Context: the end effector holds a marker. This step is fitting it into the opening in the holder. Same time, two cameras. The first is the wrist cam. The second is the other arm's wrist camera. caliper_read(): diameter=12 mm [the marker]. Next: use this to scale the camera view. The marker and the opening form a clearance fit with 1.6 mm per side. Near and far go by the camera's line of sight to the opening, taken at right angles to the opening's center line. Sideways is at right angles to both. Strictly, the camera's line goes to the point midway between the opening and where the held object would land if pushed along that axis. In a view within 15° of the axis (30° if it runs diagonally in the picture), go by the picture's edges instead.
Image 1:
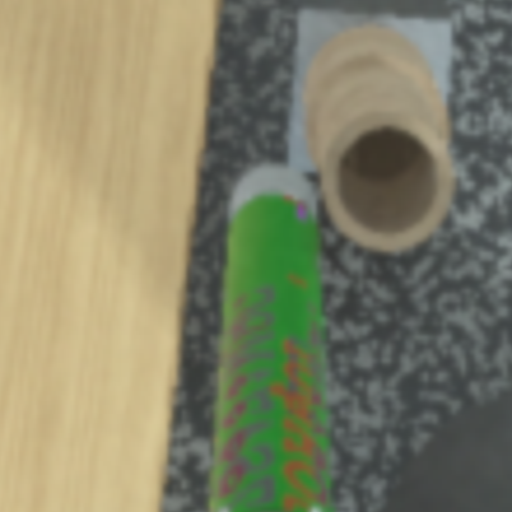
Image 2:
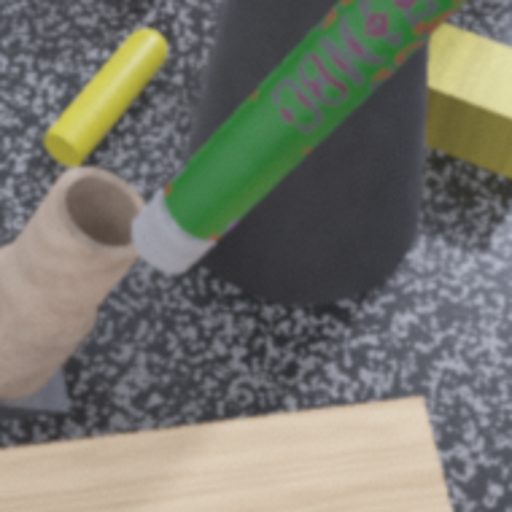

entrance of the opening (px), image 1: [387, 180]
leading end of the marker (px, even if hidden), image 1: [274, 205]
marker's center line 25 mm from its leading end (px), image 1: [273, 286]
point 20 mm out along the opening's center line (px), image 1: [396, 224]
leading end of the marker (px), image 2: [158, 246]
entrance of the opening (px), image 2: [104, 211]
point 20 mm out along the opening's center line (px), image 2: [156, 142]
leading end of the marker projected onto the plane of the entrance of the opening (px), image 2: [121, 291]
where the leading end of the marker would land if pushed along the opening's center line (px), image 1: [274, 174]
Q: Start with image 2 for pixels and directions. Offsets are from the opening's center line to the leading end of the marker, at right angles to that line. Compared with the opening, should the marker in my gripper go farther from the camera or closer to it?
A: It should go farther from the camera.
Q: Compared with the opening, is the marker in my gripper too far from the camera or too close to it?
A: It's too close to the camera.
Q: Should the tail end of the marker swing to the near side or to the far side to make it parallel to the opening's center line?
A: near side
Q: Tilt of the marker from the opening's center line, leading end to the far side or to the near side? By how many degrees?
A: 3 deg to the near side
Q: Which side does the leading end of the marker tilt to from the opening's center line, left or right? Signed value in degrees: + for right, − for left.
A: -4
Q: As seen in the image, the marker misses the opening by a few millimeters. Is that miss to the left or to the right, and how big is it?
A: To the right, 11.0 mm
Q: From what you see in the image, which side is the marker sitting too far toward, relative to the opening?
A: The right
